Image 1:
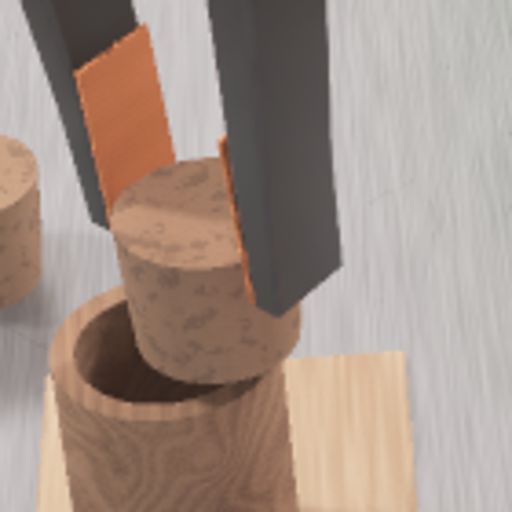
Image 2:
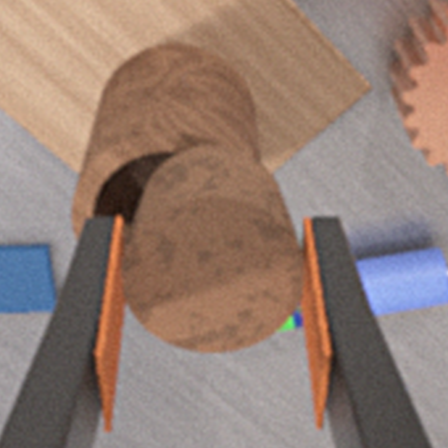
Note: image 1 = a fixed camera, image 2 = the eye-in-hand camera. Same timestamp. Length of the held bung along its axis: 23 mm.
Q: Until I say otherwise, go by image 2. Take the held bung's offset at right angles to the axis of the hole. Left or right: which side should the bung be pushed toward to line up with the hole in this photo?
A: left
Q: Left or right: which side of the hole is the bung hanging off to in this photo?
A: right
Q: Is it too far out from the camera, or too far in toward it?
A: Too far in toward the camera, 5 mm.
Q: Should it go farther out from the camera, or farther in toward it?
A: Farther out from the camera, 5 mm.
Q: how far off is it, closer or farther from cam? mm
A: closer, 5 mm
